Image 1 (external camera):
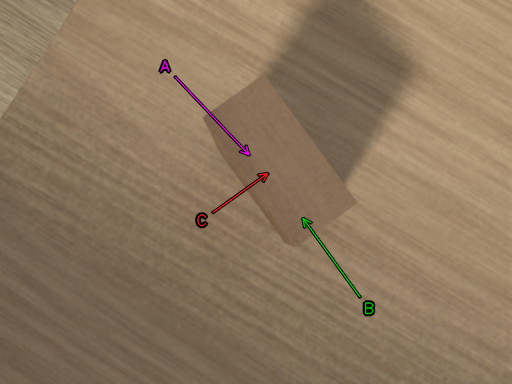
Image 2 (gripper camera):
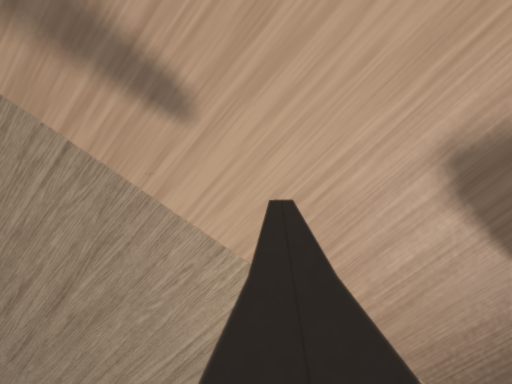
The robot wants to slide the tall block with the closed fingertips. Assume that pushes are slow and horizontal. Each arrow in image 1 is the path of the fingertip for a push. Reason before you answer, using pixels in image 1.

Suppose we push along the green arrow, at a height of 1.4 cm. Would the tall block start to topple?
Center of mass: (275, 172)
Path: (359, 297) to (303, 218)
The push is 1.4 cm up, and the edge of the base is 3.3 cm past the center of mass.
Tipping takes table friction over about 2.4, and most tables have less.
Answer: No
